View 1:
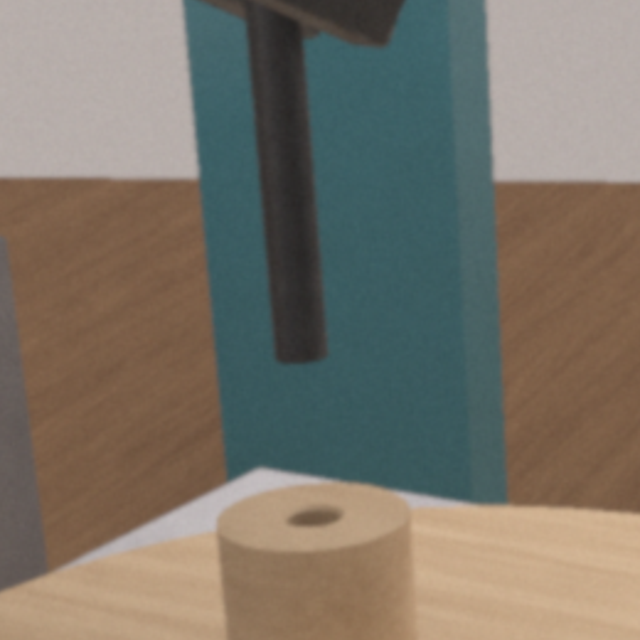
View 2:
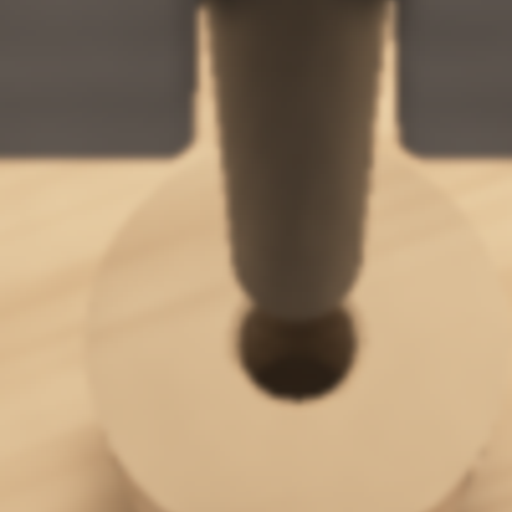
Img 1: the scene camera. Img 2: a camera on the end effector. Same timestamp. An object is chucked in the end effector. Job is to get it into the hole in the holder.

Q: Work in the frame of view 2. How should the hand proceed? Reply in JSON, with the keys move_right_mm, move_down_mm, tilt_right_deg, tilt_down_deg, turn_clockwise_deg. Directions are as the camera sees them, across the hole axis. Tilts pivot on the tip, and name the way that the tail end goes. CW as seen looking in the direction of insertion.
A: {"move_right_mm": 0.0, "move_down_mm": 0.1, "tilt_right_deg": 0, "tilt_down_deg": 0, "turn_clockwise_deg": 0}

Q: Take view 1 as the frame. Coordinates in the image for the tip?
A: [301, 356]

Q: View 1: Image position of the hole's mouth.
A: [312, 515]

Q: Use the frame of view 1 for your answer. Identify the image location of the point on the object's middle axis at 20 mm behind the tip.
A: [285, 156]

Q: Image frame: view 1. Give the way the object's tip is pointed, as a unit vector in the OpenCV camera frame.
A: [0.10, 0.93, 0.36]

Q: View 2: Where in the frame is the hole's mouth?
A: [297, 341]

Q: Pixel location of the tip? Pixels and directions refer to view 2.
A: [296, 255]

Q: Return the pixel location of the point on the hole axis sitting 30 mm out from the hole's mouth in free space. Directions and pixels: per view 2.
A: [297, 173]

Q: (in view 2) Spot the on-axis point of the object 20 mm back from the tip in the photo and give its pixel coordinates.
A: [296, 118]

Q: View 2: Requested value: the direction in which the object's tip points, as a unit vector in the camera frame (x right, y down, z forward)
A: [0.00, 0.16, 0.99]

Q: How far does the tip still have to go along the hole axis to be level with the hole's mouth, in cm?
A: 1.7 cm

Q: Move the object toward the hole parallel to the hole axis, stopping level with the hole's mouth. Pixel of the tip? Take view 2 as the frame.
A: [296, 339]

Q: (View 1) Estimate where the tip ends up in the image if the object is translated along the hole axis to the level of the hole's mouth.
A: [313, 515]
